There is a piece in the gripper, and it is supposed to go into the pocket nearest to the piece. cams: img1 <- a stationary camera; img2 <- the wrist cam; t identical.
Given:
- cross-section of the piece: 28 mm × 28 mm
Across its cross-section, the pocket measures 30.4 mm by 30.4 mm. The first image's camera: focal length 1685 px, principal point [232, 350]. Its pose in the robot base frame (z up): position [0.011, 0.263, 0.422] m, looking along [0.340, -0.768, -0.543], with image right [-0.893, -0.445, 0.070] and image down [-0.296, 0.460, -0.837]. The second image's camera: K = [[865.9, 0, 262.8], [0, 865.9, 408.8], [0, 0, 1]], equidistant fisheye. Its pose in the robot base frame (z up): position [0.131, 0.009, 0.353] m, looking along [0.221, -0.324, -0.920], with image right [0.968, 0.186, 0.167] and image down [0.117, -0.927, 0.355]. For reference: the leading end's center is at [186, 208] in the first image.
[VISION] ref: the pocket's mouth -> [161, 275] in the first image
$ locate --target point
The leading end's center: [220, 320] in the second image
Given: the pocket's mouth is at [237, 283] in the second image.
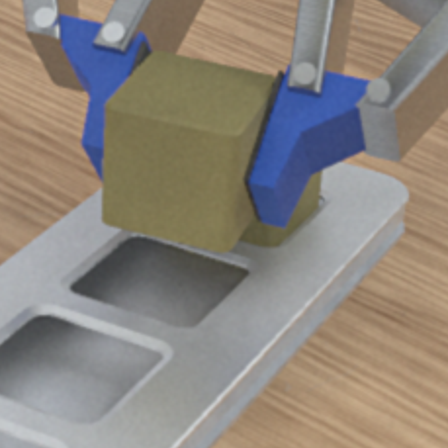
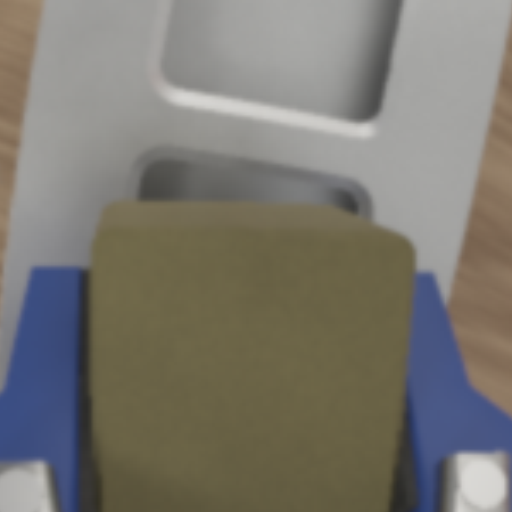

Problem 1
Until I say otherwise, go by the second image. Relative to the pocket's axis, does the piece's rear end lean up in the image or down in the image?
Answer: up

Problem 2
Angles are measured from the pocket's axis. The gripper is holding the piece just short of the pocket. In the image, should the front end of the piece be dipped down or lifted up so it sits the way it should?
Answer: up

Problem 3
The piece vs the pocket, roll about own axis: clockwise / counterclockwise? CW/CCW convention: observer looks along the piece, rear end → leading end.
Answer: counterclockwise

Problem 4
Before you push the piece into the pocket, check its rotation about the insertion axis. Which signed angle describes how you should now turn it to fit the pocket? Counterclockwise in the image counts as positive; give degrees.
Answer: -8°

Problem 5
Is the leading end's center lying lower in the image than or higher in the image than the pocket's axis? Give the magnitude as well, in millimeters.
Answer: lower, 1 mm
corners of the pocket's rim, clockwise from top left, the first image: [62, 286], [134, 227], [256, 265], [191, 328]
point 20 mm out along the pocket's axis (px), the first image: [165, 192]
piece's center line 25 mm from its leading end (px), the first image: [193, 100]
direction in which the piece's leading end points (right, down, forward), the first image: [-0.07, 0.81, 0.58]
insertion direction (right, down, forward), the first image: [-0.07, 0.84, 0.54]
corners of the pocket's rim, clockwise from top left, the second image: [144, 155], [366, 193], [321, 401], [110, 375]
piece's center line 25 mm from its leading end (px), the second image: [249, 382]
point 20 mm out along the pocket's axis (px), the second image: [262, 321]
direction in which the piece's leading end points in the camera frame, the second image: [-0.15, -0.32, 0.94]
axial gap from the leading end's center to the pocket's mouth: 17 mm
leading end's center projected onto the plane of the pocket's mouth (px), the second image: [205, 288]
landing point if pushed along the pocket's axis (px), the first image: [181, 278]
